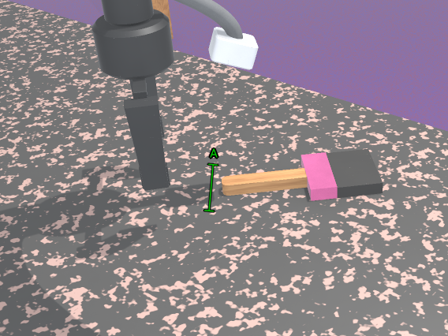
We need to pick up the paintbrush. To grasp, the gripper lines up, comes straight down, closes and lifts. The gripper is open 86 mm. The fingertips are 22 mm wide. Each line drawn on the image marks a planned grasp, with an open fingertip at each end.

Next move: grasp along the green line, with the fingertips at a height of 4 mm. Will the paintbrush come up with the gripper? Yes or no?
No
